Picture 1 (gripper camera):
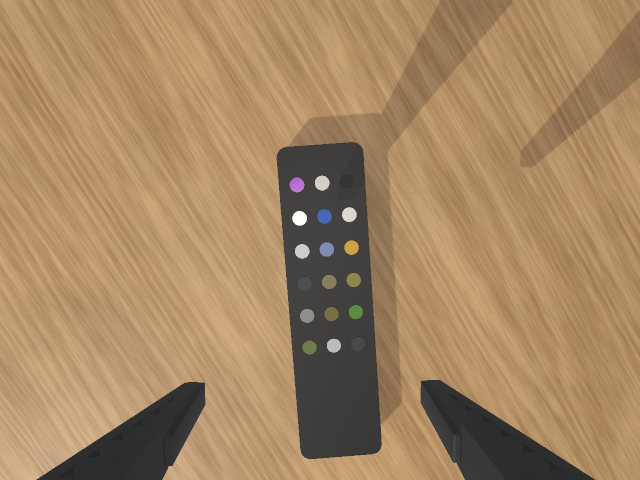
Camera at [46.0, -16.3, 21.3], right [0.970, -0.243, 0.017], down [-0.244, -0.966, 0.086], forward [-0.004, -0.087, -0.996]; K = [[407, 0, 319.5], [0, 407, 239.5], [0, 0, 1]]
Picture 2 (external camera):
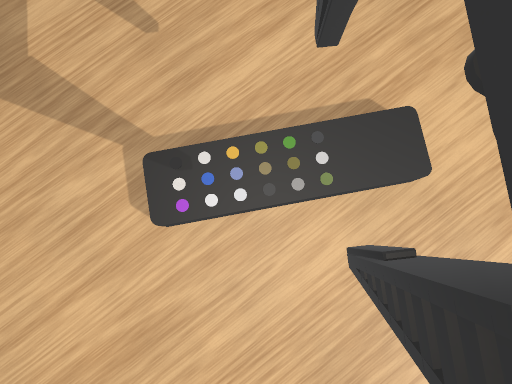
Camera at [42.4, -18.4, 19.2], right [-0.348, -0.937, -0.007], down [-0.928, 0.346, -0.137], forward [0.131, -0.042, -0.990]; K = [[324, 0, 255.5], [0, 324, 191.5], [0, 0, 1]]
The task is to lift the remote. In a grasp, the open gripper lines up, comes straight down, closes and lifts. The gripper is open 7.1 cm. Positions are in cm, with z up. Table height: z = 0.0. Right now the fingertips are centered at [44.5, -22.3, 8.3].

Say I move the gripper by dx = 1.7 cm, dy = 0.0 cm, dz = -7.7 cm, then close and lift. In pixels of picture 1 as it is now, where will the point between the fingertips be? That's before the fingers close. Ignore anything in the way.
[345, 317]

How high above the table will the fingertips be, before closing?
0.7 cm

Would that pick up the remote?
Yes
